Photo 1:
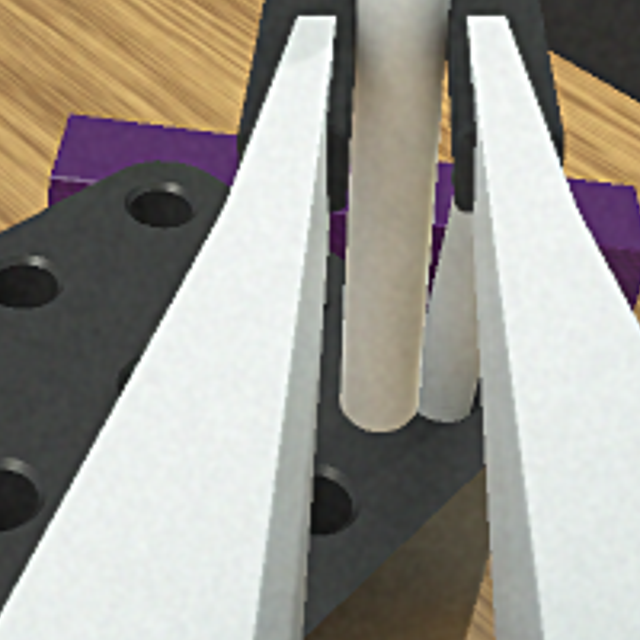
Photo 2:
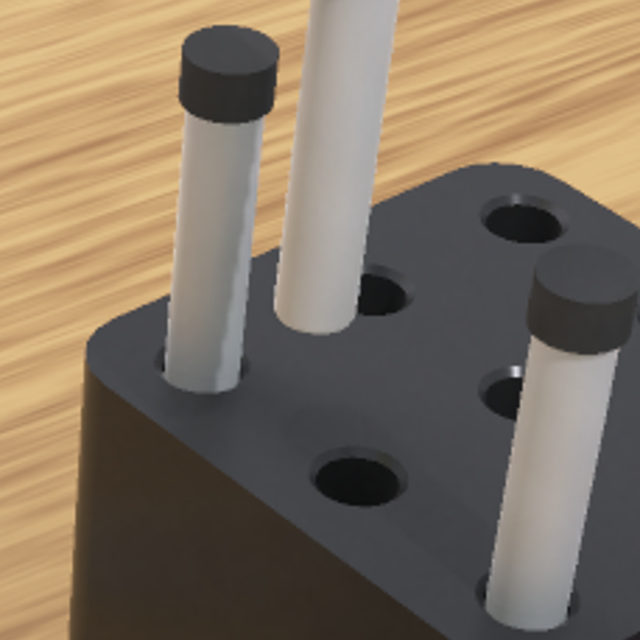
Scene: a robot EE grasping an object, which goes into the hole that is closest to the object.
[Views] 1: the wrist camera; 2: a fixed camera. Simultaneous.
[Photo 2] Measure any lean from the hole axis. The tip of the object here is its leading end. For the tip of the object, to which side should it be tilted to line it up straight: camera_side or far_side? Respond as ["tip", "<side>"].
["tip", "far_side"]
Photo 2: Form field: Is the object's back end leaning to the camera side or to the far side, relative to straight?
The back end leans 7° to the far side.
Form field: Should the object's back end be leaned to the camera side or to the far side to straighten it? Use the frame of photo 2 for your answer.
The back end should be leaned 7° to the camera side.
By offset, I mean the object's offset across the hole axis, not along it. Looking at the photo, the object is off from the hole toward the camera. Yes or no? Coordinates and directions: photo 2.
Yes
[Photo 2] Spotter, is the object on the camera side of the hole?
Yes
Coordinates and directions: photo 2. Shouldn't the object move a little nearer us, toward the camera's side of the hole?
No
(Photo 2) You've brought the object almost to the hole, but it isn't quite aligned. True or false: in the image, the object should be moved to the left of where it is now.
False
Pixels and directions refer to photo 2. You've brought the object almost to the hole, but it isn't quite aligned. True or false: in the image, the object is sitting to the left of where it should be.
True
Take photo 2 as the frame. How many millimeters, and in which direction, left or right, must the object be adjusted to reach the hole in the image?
8.7 mm, right
